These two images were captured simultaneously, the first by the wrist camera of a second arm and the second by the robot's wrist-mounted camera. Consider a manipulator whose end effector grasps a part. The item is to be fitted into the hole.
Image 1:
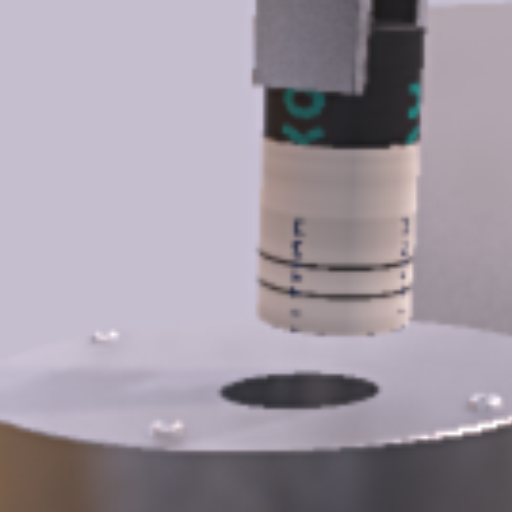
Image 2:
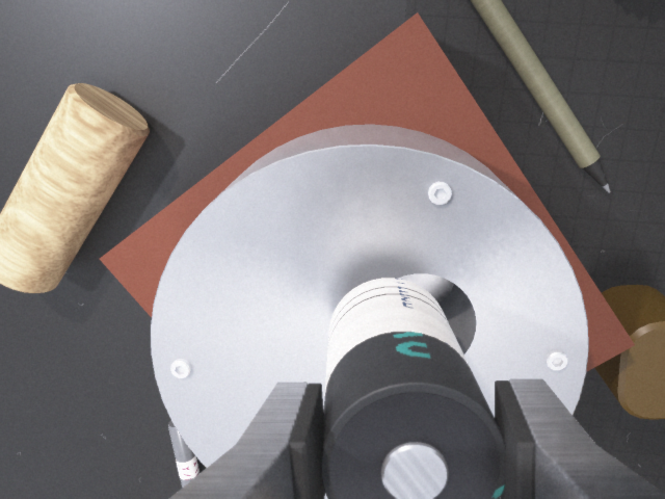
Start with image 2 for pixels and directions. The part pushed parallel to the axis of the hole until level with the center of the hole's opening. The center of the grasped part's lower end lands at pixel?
(386, 312)

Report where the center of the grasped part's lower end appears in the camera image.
(387, 333)

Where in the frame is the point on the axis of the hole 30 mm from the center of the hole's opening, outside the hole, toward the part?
(432, 395)

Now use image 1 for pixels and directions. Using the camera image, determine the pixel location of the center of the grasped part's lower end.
(332, 318)

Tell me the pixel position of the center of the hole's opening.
(299, 390)

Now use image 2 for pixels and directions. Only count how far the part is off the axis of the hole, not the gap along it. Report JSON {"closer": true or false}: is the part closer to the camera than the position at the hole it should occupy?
{"closer": true}

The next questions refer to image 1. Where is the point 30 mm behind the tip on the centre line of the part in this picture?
(340, 143)

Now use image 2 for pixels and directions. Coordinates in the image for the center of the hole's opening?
(419, 325)

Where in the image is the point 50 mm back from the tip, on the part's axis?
(414, 470)

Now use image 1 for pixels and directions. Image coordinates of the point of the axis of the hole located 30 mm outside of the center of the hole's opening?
(294, 211)

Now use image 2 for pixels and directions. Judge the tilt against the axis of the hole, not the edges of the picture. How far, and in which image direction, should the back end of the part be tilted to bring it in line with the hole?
3° to the left

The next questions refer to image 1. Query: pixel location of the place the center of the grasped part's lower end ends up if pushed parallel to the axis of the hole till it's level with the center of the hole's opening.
(334, 381)

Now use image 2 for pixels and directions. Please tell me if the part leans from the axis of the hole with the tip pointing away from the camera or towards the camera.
away

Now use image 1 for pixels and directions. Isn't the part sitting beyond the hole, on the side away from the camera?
Yes

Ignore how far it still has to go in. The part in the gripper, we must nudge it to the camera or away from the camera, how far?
To the camera, 6 mm.
